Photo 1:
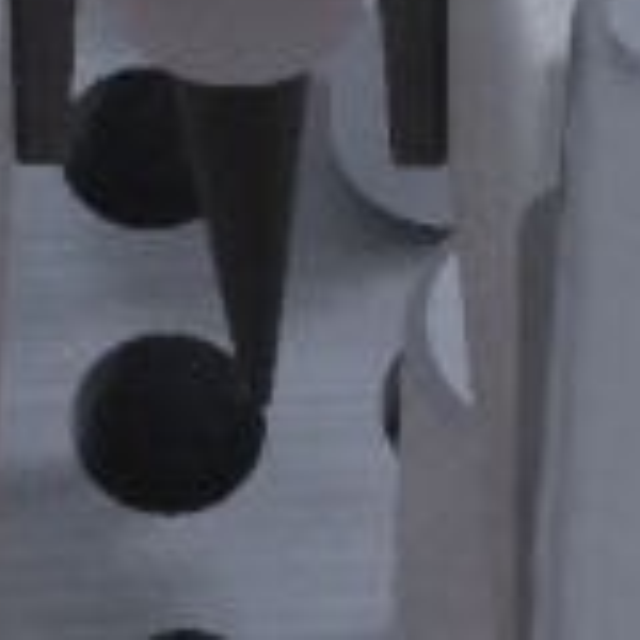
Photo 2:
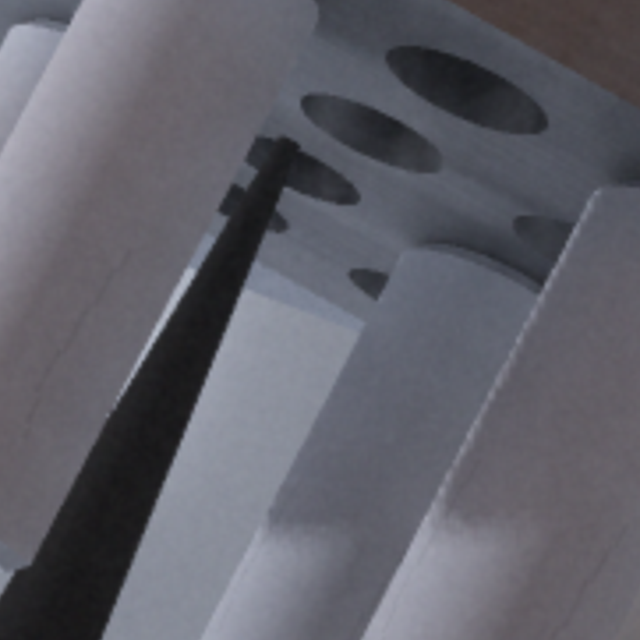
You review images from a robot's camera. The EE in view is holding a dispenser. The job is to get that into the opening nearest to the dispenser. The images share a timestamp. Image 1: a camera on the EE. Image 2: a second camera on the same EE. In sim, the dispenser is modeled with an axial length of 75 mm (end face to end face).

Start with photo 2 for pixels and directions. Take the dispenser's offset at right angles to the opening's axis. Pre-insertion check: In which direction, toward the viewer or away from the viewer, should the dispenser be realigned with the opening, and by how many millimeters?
Away from the viewer, 1.4 mm
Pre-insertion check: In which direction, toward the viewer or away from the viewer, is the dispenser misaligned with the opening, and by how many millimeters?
Toward the viewer, 1.4 mm
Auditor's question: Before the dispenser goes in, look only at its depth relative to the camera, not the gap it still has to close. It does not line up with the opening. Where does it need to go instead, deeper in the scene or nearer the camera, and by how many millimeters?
Deeper in the scene, 1.4 mm
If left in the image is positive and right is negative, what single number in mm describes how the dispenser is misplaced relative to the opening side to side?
+4.4 mm
